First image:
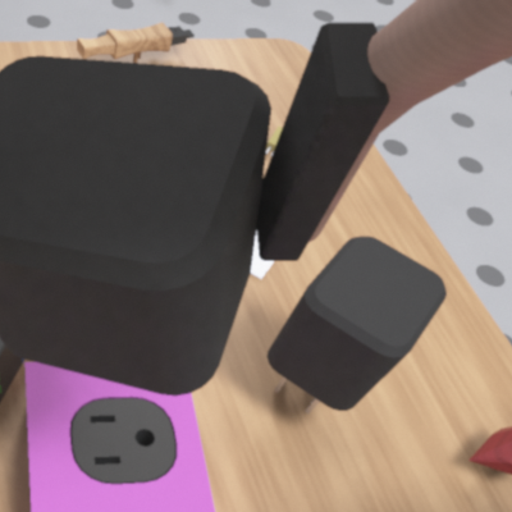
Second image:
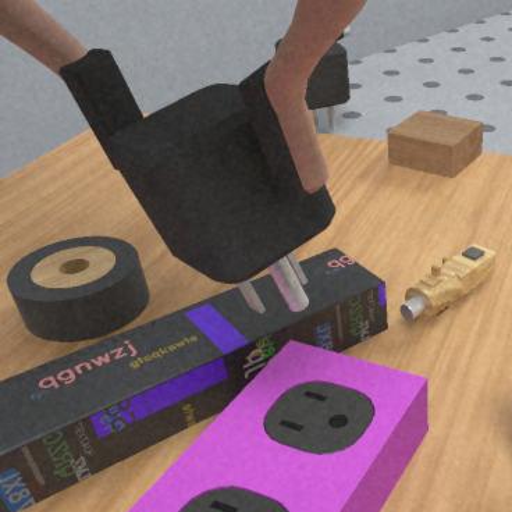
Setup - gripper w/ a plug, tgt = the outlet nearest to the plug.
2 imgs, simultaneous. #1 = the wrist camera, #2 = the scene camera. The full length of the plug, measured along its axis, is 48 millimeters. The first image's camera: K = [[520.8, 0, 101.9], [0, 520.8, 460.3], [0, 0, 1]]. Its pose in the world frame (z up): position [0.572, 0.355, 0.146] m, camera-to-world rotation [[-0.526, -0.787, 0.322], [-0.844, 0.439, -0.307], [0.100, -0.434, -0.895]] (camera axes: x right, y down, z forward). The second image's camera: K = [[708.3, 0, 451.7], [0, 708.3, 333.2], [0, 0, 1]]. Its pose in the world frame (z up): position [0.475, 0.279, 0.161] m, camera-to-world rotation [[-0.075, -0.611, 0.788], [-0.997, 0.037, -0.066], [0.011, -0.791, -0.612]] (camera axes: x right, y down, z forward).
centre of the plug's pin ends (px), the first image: [137, 354]
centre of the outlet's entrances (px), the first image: [123, 438]
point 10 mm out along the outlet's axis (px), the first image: [129, 420]
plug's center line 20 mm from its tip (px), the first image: [123, 294]
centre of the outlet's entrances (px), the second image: [319, 415]
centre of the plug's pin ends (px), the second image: [289, 300]
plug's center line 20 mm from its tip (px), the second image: [251, 230]
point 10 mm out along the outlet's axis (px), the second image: [315, 388]
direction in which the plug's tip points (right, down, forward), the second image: [0.30, 0.76, 0.57]
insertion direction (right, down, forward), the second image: [-0.01, 0.79, 0.61]
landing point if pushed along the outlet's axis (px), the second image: [307, 416]
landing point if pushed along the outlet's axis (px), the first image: [114, 444]
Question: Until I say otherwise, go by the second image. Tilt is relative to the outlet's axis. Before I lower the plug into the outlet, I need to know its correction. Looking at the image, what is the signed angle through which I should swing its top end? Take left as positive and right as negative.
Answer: -17°
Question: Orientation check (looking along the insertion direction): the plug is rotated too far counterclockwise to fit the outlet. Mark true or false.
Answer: False
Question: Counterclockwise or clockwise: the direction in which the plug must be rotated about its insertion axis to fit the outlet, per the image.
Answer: counterclockwise
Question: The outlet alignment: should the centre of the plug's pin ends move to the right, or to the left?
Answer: right
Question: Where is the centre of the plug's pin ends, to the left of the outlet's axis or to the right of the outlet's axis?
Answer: left
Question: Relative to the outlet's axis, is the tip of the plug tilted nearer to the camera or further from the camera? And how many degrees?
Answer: 6° nearer
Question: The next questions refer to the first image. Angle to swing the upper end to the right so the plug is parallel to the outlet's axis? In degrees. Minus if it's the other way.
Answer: 14
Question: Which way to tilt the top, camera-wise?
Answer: Away from the camera.
